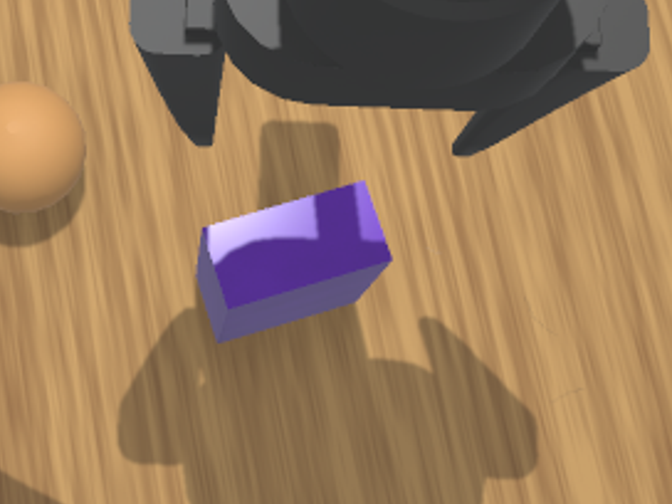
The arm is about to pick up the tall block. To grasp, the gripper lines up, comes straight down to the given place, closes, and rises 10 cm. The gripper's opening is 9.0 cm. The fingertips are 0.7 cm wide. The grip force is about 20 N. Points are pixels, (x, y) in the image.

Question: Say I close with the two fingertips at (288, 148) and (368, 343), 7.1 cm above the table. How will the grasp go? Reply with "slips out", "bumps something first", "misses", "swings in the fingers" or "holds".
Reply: holds
